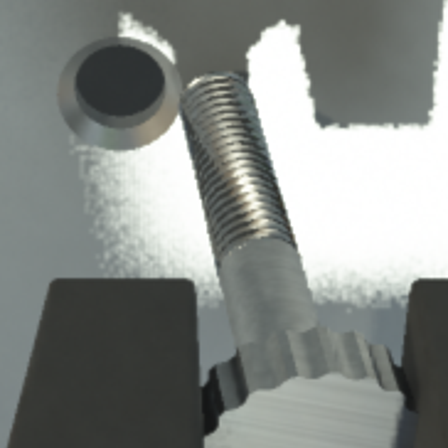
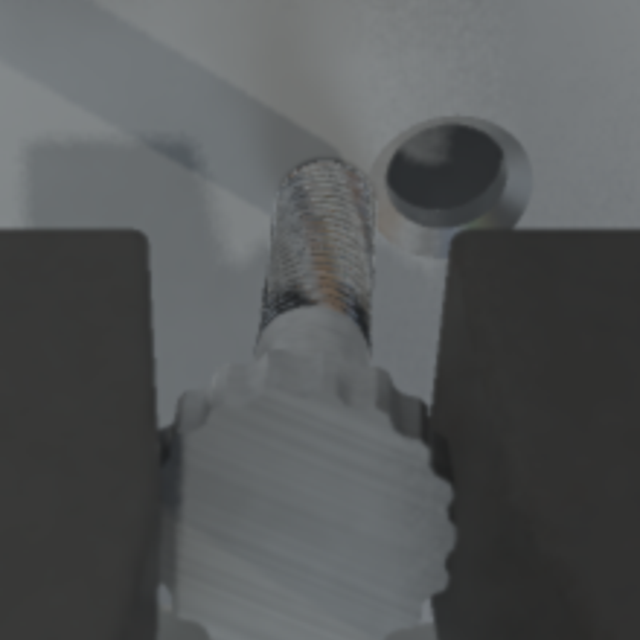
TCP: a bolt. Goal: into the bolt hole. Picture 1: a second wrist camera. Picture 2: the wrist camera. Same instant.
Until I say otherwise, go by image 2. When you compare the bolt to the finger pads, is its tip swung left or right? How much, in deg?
Right, 7°

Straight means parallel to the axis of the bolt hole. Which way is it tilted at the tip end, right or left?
right

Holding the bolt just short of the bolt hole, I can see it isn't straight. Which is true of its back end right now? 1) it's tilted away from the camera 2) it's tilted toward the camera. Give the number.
2

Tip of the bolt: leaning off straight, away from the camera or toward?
Away

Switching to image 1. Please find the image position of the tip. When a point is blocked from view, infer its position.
(215, 101)

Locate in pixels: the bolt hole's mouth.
(120, 95)

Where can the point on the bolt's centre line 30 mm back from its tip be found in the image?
(288, 375)

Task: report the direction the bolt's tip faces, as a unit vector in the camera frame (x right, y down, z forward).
[-0.13, -0.73, 0.67]

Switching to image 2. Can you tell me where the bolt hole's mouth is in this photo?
(449, 188)

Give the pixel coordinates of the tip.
(325, 206)

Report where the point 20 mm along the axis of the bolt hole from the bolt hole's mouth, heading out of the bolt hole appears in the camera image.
(495, 392)

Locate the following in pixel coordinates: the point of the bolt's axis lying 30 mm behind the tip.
(303, 455)

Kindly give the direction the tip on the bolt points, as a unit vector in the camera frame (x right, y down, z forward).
[0.13, -0.49, 0.86]

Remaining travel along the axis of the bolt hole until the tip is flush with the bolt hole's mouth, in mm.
2 mm

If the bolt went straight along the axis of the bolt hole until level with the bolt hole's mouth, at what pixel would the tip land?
(323, 192)

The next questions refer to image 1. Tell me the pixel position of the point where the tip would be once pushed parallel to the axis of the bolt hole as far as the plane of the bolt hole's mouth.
(214, 92)
